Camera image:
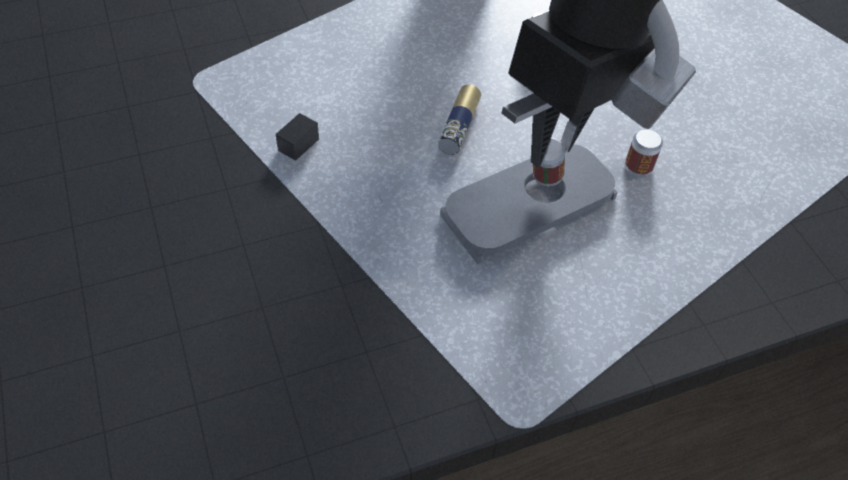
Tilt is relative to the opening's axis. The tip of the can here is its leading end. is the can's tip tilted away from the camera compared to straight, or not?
yes
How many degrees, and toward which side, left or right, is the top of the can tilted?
6.4 degrees, left
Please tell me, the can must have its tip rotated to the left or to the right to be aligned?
To the left.
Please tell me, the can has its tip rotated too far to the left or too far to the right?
Too far to the right.
